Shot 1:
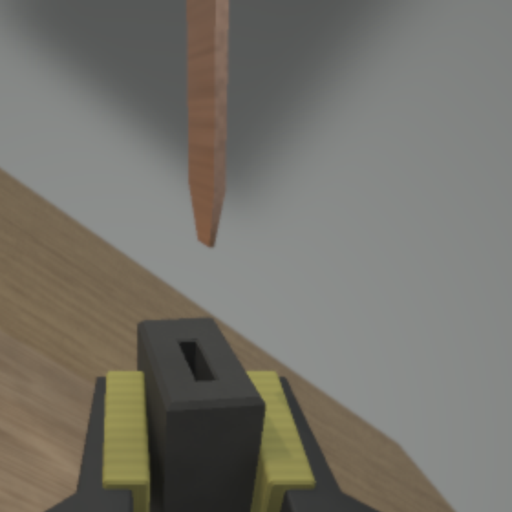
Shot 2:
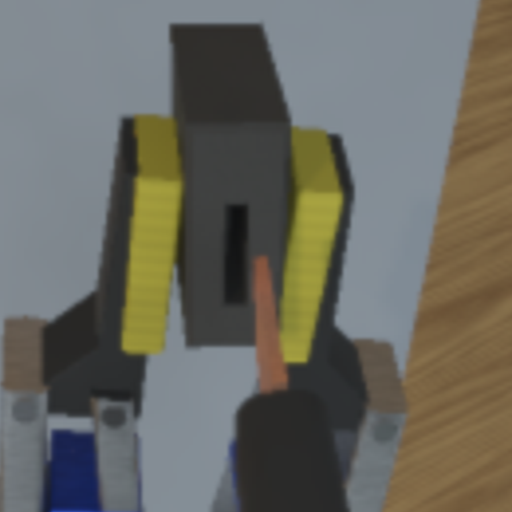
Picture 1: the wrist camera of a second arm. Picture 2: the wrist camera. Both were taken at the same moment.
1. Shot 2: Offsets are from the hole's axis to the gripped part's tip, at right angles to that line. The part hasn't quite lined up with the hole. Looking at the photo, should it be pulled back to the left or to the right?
It should be pulled back to the left.

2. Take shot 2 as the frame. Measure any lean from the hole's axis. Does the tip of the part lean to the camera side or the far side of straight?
It leans to the far side, by 5°.

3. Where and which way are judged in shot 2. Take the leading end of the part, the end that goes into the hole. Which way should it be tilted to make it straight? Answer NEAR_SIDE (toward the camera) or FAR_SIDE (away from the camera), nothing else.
NEAR_SIDE

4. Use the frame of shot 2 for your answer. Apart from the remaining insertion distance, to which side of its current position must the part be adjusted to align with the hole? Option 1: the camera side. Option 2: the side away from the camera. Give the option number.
2
